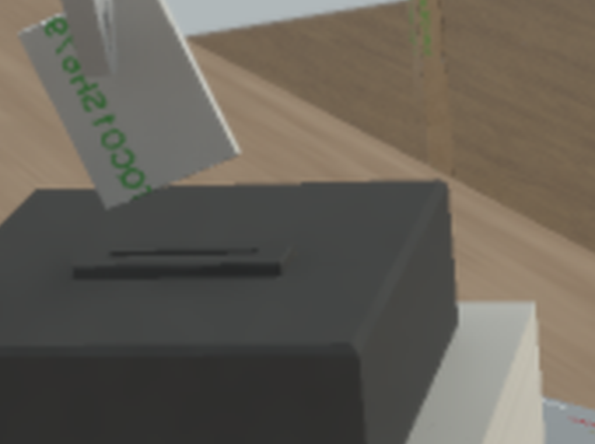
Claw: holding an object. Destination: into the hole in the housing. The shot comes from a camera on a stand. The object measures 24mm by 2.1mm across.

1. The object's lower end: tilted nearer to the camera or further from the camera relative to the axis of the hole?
nearer
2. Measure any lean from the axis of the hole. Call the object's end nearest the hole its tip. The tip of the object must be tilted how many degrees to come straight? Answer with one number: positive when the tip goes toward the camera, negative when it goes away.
-4°
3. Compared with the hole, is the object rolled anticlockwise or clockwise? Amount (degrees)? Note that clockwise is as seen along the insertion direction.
1° clockwise
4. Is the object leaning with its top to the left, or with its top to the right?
Top to the left
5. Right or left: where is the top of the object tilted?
left
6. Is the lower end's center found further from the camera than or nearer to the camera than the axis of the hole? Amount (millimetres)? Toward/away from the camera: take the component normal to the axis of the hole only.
1 mm nearer
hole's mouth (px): [182, 252]
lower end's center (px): [173, 181]
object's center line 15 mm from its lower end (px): [131, 98]
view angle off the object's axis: 79°
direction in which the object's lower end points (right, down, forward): [0.46, 0.88, 0.12]
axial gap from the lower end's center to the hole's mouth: 12 mm
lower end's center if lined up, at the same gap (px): [175, 179]
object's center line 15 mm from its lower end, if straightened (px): [164, 90]
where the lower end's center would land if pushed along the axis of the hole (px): [180, 254]
